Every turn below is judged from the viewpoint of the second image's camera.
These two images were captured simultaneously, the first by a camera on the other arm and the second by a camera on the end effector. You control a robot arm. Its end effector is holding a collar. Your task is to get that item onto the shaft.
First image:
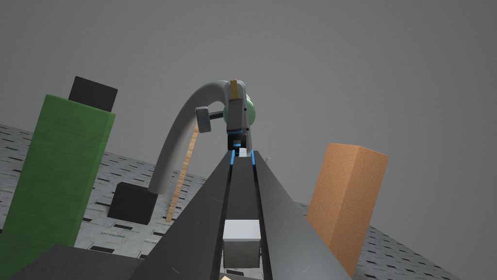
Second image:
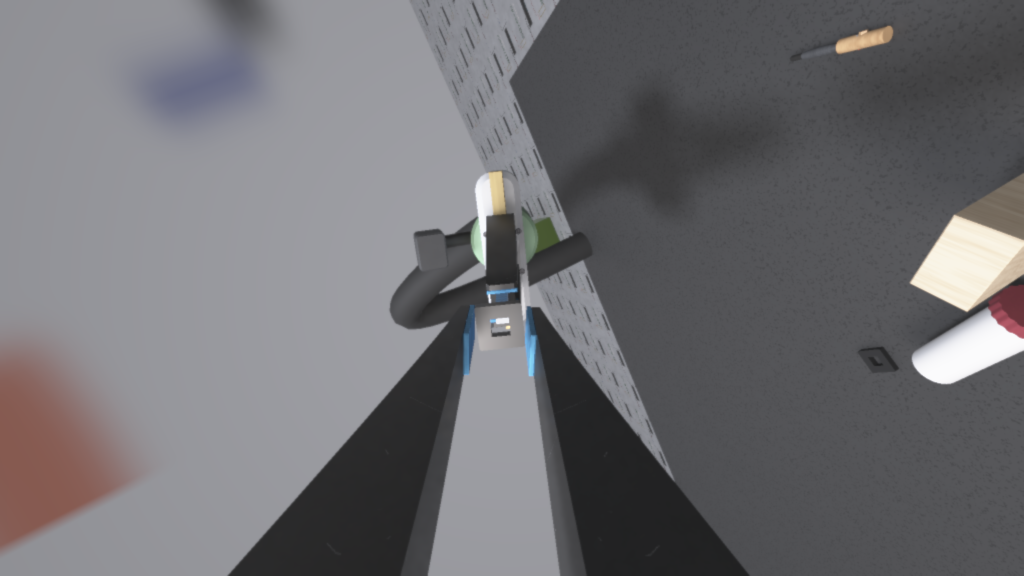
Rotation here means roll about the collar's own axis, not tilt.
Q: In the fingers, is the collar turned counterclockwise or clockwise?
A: Counterclockwise
